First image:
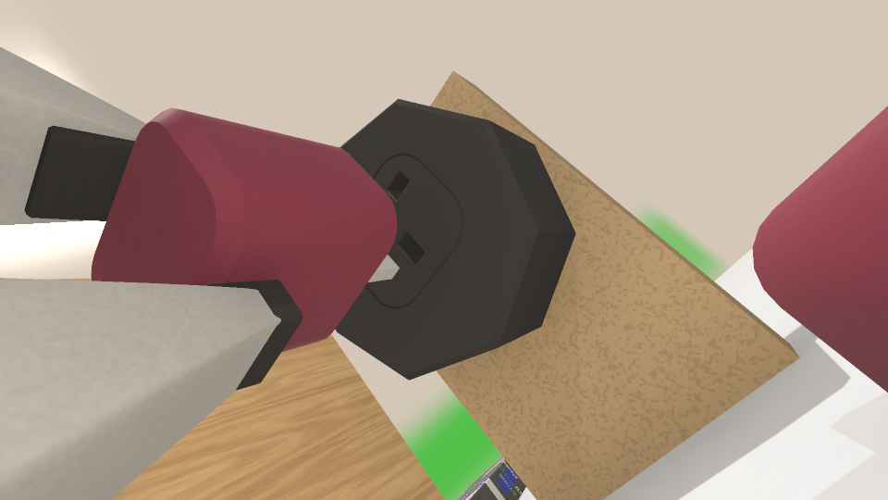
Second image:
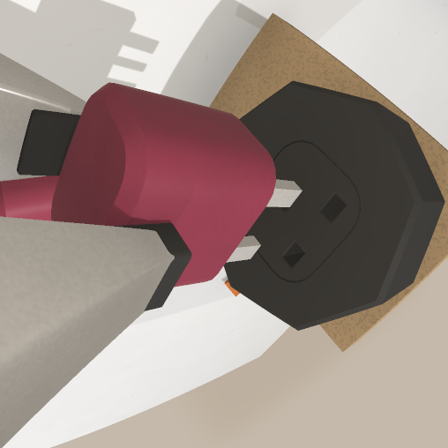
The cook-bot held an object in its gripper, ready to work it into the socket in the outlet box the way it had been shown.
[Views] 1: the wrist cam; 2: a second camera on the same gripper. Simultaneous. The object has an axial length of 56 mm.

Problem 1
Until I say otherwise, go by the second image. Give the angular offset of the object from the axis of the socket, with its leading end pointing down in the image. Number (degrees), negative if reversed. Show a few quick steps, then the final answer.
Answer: Leading end at (254, 200)
50 mm back along its center line: (105, 194)
If it were straight, that would be at (108, 198)
The difference has a component of 4.1 px up in the image
At about 4.66 px/mm, that's 4.1 / 4.66 = 0.9 mm
Its back end leans asin(0.9 / 50) = 1° that way, so its leading end points down in the image
Answer: +1
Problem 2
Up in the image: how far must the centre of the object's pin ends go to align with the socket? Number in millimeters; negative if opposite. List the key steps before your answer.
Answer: Leading end at (254, 200), socket at (294, 212)
Gap along the axis ≈ 16.2 mm
Pushed straight in, it lands at (284, 200)
Its miss has a component of 11.6 px up in the image
Scale that way ≈ 2.95 px/mm
Offset = 11.6 / 2.95 = 3.9 mm
Answer: -3.9
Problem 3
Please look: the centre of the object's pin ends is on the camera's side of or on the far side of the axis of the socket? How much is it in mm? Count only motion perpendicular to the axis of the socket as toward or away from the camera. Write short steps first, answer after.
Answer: The second image: leading end at (254, 200), socket at (294, 212)
The first image: leading end at (371, 244), socket at (396, 231)
Let g be the gap along the axis, d the offset away from the second image's camera, and s the offset downward in the second image
s ≈ -3.9 mm
In the second image it looks 12.2 mm out along the axis: 0.55 g + 0.83 d + 0.02 s = 12.2
In the first image it looks 6.8 mm out along the axis: 0.63 g - 0.78 d + 0.05 s = 6.8
Solving: g = 16.2 mm, d = 4.1 mm
Answer: 4.1 mm to the far side
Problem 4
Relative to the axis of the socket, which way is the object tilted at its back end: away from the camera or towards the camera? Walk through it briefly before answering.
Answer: If it were straight, the object would be seen about 40° from end-on
It's seen about 41° from end-on
Its back end leans 41 - 40 = 1° away from the camera, so its leading end points towards the camera
Answer: Away
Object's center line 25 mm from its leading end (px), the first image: (298, 247)
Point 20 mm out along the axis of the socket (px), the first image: (350, 230)
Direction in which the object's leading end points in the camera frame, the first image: [0.51, -0.03, 0.86]
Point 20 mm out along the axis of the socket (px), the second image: (257, 213)
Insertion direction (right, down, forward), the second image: [0.51, 0.01, 0.86]
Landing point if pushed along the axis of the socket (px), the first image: (407, 244)
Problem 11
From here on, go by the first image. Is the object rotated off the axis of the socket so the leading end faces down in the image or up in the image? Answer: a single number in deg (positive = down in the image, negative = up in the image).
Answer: -1
